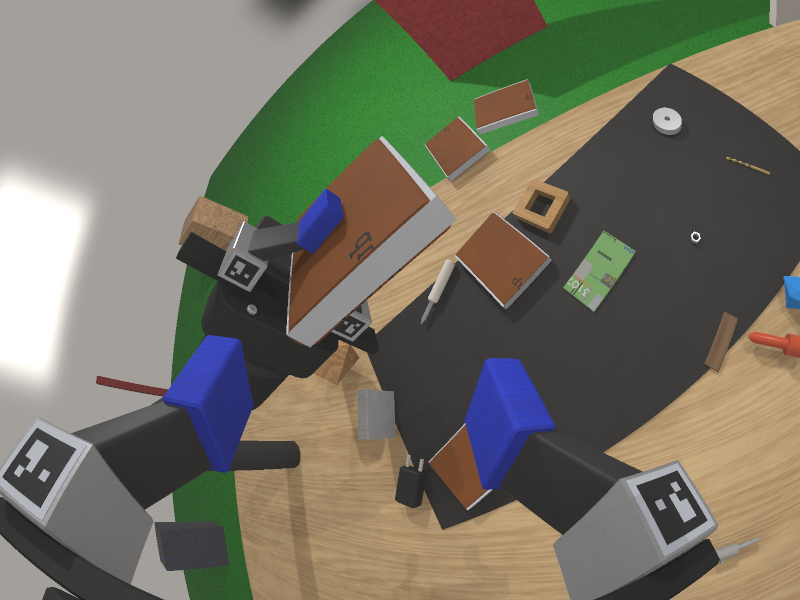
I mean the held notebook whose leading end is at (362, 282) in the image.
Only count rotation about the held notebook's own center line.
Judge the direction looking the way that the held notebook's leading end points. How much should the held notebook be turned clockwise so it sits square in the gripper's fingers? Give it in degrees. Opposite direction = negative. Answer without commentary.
5
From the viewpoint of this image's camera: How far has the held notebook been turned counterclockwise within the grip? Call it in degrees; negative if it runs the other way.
-5
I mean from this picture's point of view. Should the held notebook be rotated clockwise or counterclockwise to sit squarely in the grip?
counterclockwise
